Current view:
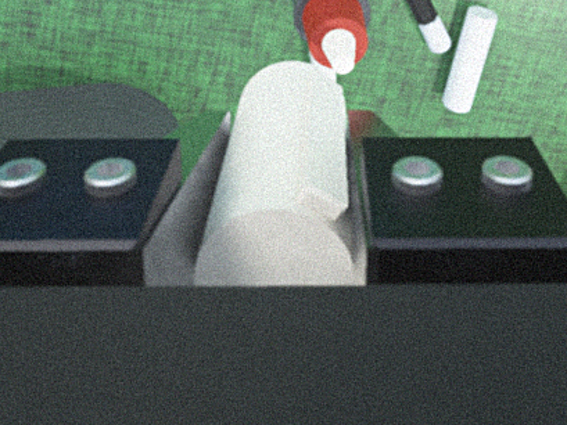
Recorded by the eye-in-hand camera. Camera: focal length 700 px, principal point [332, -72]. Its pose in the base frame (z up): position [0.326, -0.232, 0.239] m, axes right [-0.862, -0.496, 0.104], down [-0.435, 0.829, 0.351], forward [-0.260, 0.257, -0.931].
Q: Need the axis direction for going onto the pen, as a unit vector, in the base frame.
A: [0.00, 0.00, -1.00]
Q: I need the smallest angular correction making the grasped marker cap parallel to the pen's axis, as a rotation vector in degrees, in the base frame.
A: [-5, -9, 0]
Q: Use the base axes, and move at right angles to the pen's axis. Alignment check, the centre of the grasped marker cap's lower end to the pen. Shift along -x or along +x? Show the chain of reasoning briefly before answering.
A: Move right ≈ 10.0 mm, along [-0.80, -0.60, 0.00]
Move to the far side ≈ 4.1 mm, along [-0.60, 0.80, 0.00]
x: 10.0 × -0.8 + 4.1 × -0.6 = -10.5 mm
So: -x
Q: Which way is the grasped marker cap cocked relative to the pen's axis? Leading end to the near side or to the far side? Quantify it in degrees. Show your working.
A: If it were straight, the grasped marker cap would be seen about 35° from end-on
It's seen about 26° from end-on
Its rear end leans 35 - 26 = 9° to the near side, so its leading end points to the far side
So: far side, 9 deg
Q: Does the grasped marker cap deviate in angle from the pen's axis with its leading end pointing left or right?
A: right
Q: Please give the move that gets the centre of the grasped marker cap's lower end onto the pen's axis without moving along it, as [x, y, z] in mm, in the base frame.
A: [-10.5, -2.8, 0.0]
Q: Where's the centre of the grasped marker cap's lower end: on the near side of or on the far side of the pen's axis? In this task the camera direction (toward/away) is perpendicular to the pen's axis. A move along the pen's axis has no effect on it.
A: near side
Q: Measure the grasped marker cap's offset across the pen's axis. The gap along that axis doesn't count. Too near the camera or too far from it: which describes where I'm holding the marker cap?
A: Too near the camera.
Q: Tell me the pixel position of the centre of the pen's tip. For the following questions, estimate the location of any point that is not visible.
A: [343, 64]
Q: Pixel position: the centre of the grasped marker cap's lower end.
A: [292, 110]
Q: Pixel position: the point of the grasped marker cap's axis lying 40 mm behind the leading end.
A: [274, 280]
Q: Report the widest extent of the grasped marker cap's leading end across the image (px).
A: 105 px
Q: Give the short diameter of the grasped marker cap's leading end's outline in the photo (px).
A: 97 px
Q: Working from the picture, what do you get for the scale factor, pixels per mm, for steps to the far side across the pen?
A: 4.5
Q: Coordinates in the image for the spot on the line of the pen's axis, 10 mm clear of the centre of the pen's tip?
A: [349, 94]
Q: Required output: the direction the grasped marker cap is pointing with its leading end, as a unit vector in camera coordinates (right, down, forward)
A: [-0.01, -0.20, 0.98]
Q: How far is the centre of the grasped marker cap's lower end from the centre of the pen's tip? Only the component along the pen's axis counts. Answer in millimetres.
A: 17.6 mm
